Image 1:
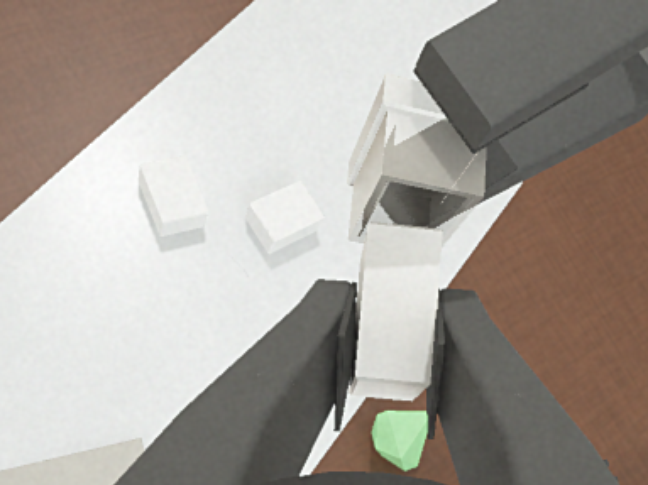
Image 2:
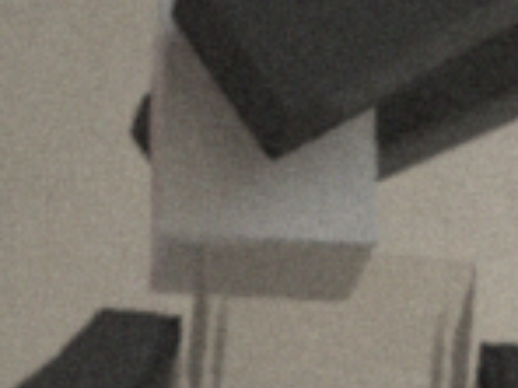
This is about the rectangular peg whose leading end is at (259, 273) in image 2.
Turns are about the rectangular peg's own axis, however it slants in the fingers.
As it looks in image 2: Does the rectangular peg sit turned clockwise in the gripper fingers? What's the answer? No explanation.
no
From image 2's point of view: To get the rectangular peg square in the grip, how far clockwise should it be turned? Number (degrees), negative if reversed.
+5
